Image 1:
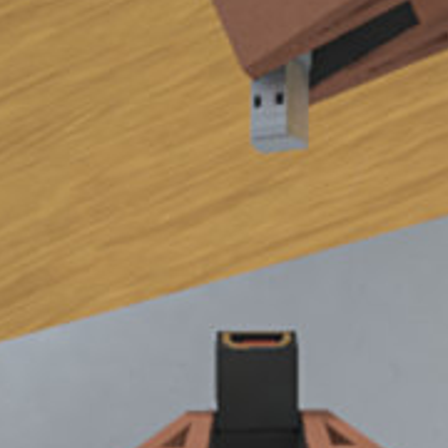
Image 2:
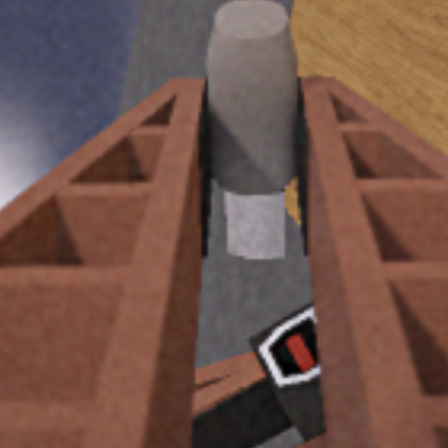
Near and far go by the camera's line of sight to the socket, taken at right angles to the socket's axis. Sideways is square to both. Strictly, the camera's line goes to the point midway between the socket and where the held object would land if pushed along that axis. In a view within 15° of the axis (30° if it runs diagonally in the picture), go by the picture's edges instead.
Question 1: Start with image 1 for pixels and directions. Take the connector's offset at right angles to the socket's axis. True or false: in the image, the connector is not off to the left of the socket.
True
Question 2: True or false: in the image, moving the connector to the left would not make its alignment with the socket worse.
True
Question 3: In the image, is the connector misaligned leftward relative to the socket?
No
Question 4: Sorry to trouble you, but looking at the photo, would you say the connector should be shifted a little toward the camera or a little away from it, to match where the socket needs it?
toward
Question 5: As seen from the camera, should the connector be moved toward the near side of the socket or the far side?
near
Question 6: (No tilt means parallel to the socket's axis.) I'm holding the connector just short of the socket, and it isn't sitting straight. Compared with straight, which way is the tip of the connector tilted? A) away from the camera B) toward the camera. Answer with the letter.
B
